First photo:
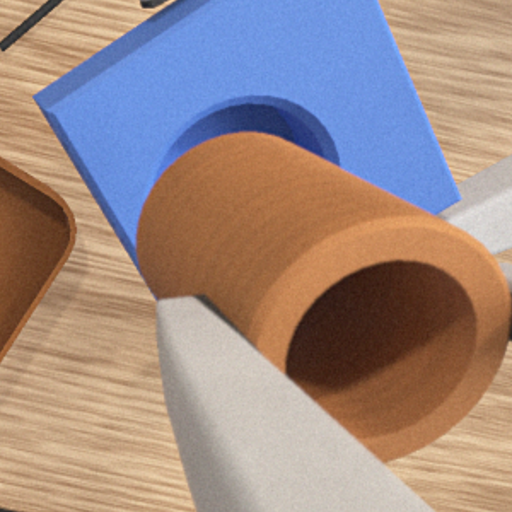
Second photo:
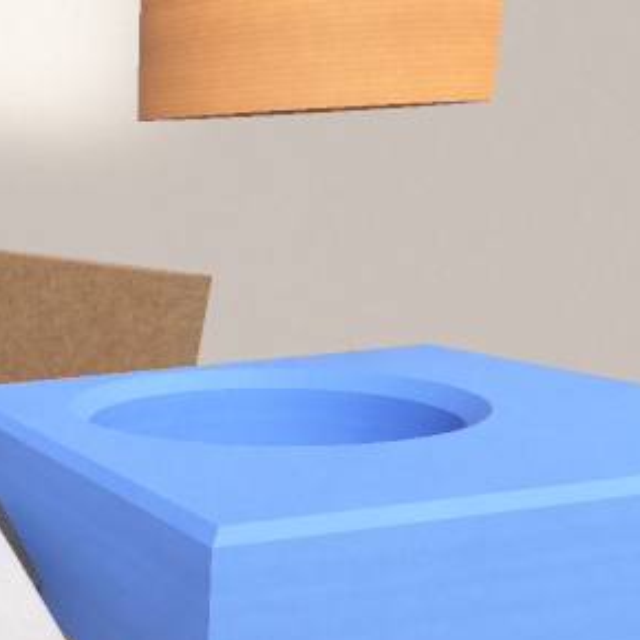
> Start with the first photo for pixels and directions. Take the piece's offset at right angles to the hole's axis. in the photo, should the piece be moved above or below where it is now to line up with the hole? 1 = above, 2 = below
2

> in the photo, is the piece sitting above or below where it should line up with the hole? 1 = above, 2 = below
1

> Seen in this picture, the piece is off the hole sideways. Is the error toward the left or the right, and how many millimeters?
Toward the left, 12.8 mm

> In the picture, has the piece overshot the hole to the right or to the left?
It has overshot to the left.
